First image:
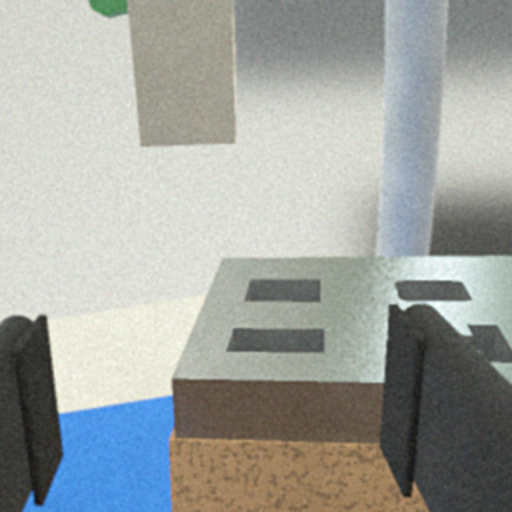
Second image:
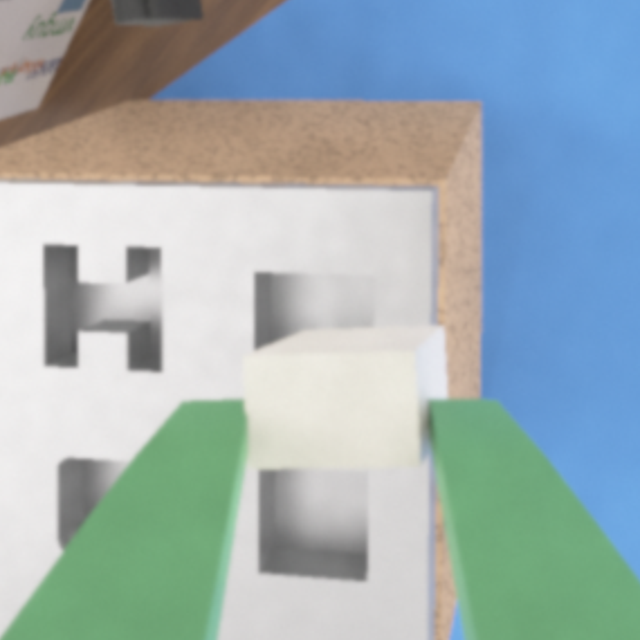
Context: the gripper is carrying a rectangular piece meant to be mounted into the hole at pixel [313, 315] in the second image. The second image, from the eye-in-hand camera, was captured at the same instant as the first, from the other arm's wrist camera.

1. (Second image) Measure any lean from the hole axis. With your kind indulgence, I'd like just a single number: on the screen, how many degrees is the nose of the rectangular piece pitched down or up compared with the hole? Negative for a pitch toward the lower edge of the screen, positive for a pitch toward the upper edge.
-6°
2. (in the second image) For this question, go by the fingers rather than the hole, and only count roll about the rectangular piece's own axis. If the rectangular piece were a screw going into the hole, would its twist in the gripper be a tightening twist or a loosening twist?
It would be a loosening twist of 3 degrees.
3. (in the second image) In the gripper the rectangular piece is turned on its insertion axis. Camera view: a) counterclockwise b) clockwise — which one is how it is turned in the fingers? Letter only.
a
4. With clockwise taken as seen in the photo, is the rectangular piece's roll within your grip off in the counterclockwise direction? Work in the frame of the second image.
Yes
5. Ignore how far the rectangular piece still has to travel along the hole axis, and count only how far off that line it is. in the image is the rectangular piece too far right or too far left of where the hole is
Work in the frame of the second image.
too far right
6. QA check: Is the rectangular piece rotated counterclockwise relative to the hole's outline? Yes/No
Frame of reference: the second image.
Yes
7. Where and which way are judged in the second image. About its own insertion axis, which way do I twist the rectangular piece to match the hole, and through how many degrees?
Clockwise, through 4 degrees.
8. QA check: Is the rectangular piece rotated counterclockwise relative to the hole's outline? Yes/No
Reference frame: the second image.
Yes
